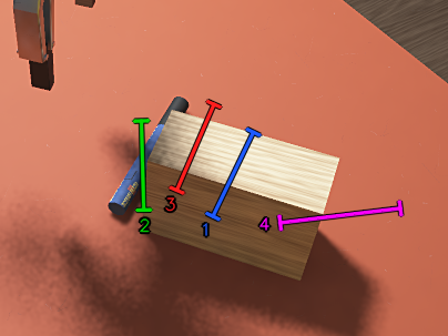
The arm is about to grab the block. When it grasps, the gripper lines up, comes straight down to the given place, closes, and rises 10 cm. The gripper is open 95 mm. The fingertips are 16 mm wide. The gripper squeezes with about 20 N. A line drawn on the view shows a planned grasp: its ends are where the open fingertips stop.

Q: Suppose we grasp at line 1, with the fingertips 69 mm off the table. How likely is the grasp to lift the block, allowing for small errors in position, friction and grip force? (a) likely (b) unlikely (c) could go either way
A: a
